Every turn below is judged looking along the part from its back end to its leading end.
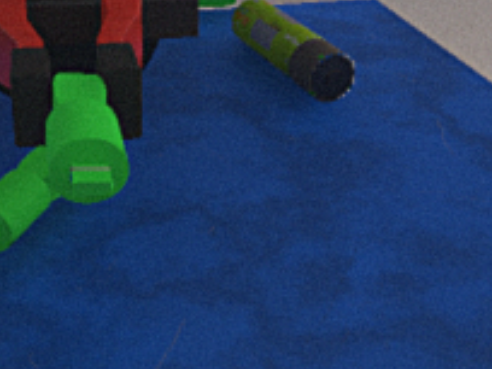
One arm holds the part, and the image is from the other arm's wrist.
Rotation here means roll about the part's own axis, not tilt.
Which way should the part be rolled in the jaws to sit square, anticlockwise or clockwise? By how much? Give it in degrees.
clockwise, 5°

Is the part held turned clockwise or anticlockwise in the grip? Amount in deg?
anticlockwise, 5°

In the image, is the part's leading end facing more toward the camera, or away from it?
toward
